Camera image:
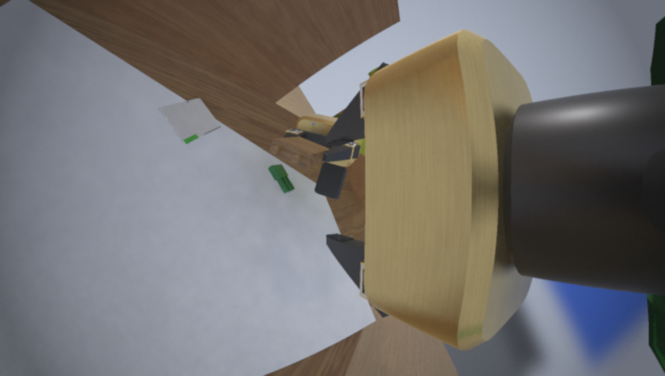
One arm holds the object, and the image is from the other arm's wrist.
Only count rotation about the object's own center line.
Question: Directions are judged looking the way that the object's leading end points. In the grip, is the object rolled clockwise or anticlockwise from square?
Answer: Anticlockwise
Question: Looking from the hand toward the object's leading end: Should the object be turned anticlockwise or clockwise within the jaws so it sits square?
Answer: Clockwise
